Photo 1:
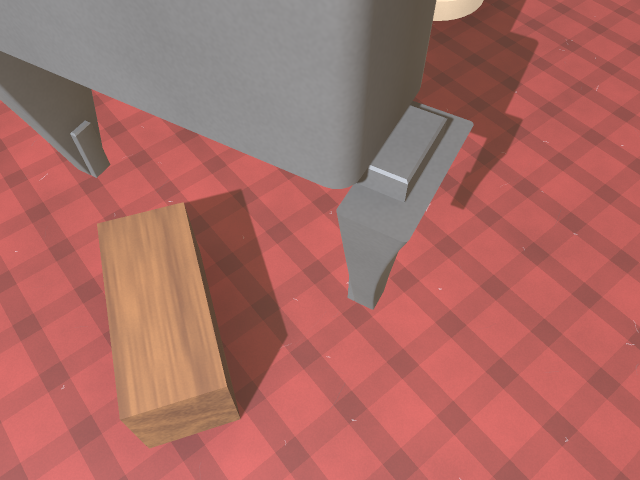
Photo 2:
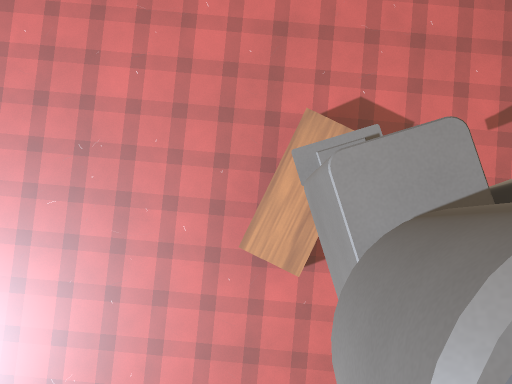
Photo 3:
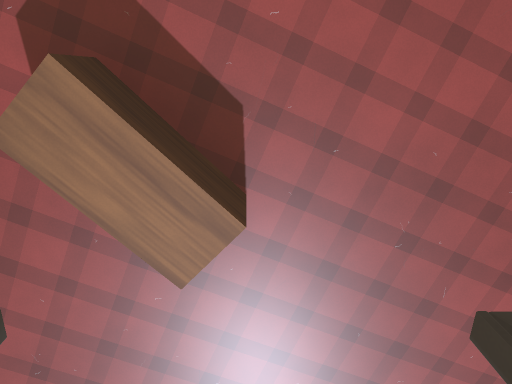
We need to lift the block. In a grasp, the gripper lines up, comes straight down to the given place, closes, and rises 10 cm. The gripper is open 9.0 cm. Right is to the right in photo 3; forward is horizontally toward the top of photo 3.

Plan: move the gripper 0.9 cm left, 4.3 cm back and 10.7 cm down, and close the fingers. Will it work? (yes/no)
no

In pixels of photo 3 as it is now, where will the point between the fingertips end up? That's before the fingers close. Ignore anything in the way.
[227, 255]
